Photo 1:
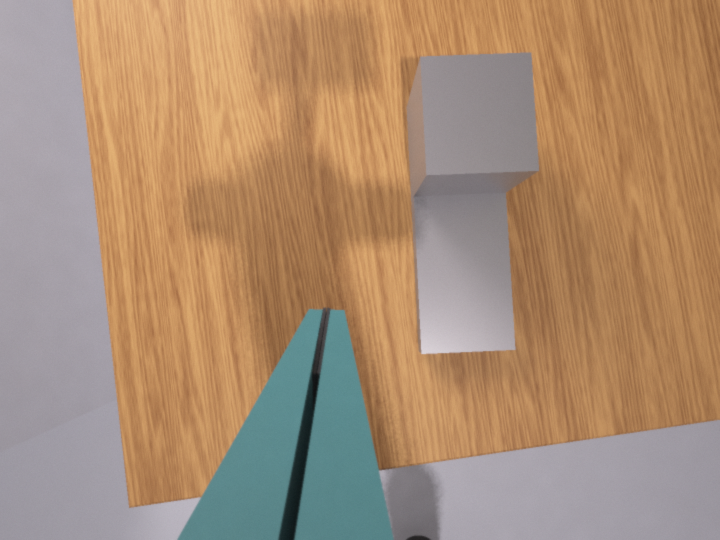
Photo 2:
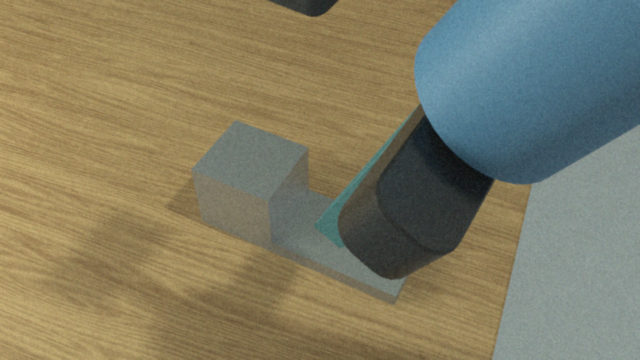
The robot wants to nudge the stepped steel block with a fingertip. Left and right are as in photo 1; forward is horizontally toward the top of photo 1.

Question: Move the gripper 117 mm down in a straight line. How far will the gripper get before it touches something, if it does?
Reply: All the way
